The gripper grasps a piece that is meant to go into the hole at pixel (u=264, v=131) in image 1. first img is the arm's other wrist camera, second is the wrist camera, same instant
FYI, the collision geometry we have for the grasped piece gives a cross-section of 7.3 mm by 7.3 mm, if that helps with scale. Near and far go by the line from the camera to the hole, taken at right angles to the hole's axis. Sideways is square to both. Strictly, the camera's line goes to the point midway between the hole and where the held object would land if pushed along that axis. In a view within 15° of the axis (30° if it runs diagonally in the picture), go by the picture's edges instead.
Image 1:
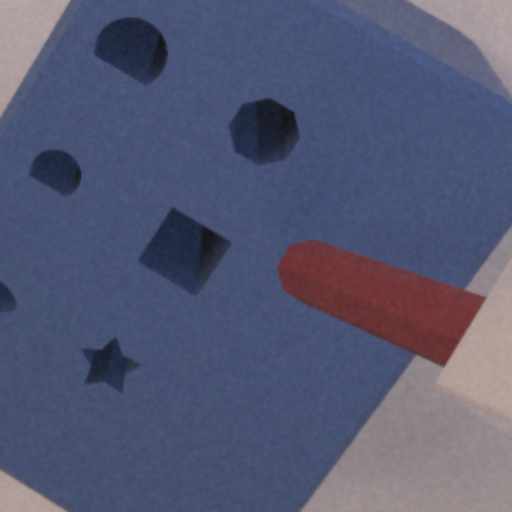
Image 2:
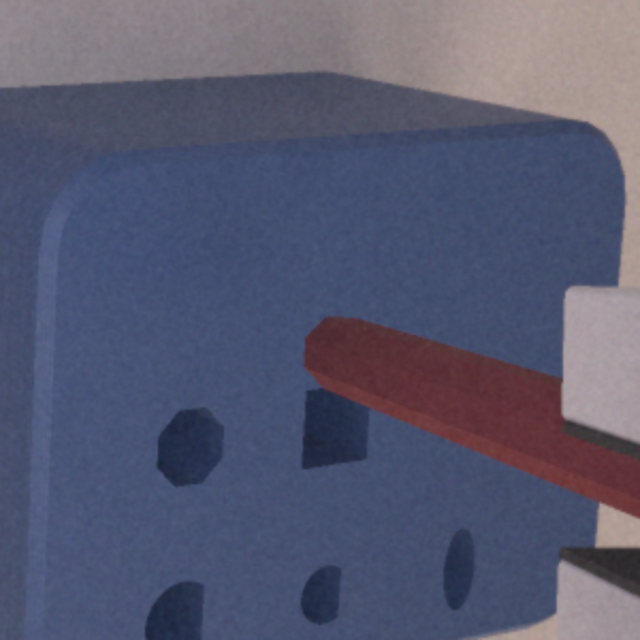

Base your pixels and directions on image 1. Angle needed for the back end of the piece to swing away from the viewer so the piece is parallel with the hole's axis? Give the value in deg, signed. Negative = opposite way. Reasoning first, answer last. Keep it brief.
Leading end at (307, 270)
30 mm back along its center line: (409, 311)
If it were straight, that would be at (317, 369)
The difference has a component of 48.0 px toward the viewer
At about 8.99 px/mm, that's 48.0 / 8.99 = 5.3 mm
Its back end leans asin(5.3 / 30) = 10° that way, so its leading end points away from the viewer
=> 10
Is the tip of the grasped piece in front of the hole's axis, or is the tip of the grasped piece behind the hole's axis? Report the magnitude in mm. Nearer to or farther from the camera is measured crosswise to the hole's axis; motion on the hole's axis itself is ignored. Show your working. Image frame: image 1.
Image 1: leading end at (307, 270), hole at (264, 131)
Image 2: leading end at (338, 352), hole at (190, 447)
Let g be the gap along the axis, d the offset away from image 1's camera, and s the offset to the right in image 1
s ≈ 4.0 mm
In image 1 it looks 17.3 mm out along the axis: 0.26 g + 0.97 d - 0.04 s = 17.3
In image 2 it looks 8.9 mm out along the axis: 0.65 g + 0.32 d - 0.69 s = 8.9
Solving: g = 10.5 mm, d = 15.2 mm
=> 15.2 mm behind
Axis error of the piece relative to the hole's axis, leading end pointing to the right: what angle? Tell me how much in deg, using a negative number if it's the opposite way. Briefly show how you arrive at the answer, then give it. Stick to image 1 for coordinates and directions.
Leading end at (307, 270)
30 mm back along its center line: (409, 311)
If it were straight, that would be at (317, 369)
The difference has a component of 96.5 px to the right
At about 9.98 px/mm, that's 96.5 / 9.98 = 9.7 mm
Its back end leans asin(9.7 / 30) = 19° that way, so its leading end points to the left
=> -19
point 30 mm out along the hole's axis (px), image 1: (266, 202)
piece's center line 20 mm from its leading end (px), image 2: (419, 381)
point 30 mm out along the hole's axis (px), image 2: (387, 549)
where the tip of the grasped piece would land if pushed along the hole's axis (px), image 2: (273, 327)
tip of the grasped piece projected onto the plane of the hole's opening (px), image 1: (304, 243)
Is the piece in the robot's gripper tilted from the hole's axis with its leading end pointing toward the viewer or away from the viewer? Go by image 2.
away
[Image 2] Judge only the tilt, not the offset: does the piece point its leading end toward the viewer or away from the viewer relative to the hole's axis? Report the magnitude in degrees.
22° away
